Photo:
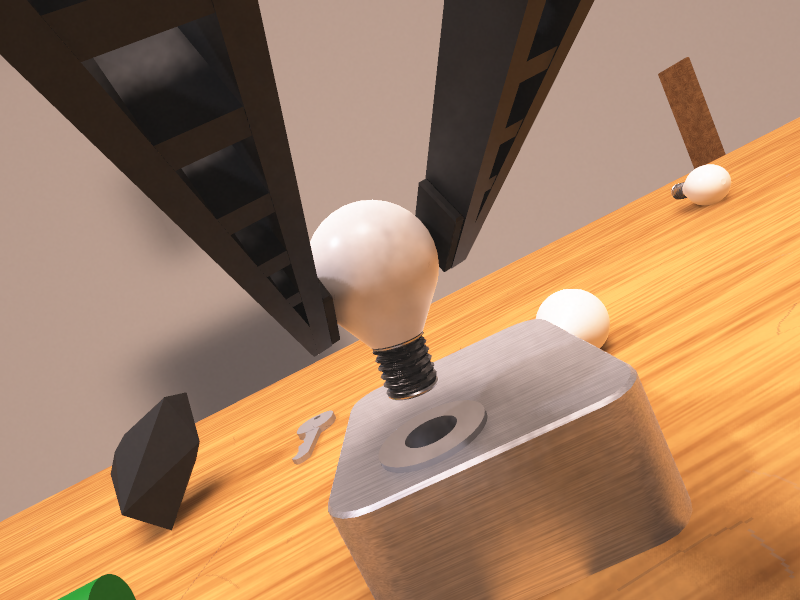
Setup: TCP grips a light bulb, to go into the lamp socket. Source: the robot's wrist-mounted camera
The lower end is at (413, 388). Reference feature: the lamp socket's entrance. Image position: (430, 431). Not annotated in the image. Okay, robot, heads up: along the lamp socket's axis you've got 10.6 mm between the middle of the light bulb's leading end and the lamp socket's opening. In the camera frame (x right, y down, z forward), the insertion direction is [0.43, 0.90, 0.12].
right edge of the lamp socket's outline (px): (456, 418)
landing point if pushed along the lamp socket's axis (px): (434, 430)
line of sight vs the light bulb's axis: 71°
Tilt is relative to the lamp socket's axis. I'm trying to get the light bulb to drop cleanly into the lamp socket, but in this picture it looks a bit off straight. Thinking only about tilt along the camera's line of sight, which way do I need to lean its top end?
Away from the camera
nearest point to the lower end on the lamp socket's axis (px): (410, 389)
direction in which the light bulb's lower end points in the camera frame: [0.31, 0.94, 0.16]
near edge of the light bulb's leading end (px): (417, 397)
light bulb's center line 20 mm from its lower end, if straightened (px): (373, 306)
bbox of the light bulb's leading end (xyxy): [388, 377, 438, 401]
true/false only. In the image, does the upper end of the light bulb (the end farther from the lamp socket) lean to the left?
false
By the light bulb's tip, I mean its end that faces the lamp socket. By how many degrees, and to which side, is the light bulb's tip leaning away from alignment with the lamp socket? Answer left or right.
7 degrees, left
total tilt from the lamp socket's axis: 8°
